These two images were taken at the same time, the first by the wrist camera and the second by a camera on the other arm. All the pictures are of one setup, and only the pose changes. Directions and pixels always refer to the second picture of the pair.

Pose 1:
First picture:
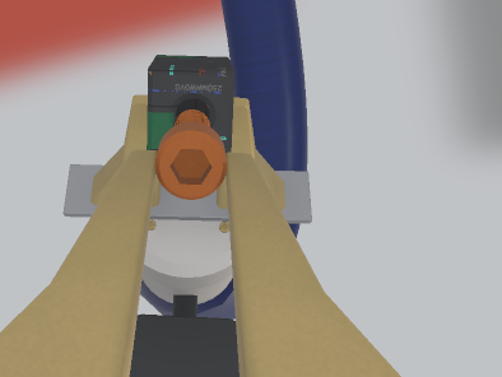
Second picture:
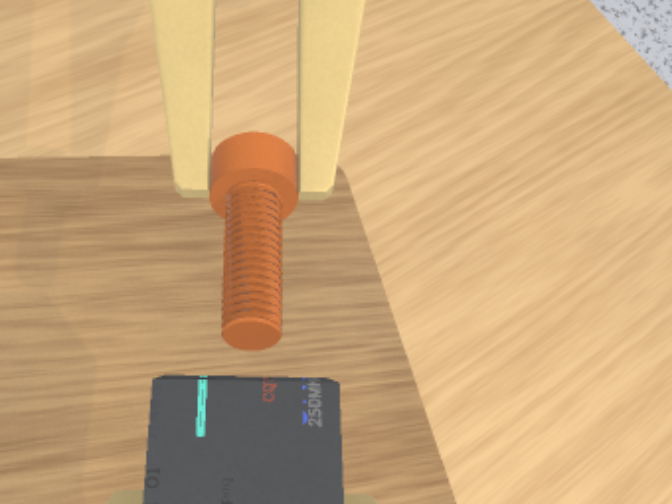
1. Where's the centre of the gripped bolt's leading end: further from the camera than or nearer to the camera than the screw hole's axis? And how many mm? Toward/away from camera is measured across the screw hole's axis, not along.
0 mm

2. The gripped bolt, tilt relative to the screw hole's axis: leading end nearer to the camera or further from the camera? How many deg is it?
0.0°
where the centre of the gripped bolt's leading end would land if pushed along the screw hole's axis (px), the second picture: [250, 410]
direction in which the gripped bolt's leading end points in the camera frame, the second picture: [-0.01, 0.88, -0.47]

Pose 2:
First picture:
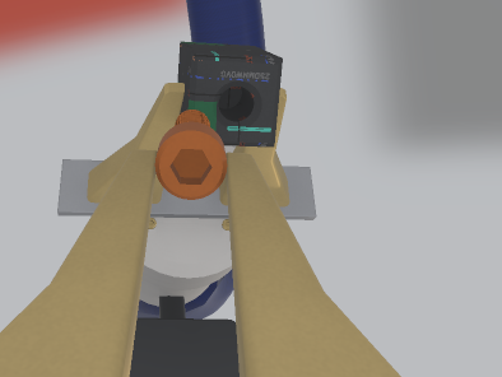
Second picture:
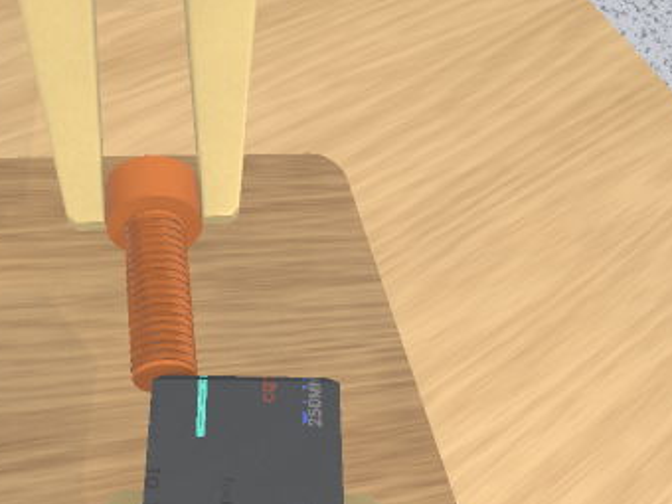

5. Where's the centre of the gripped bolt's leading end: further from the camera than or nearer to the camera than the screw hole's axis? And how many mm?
5 mm nearer
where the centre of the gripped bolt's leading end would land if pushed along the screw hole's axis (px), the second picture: [164, 389]
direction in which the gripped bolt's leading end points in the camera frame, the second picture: [0.11, 0.88, -0.46]
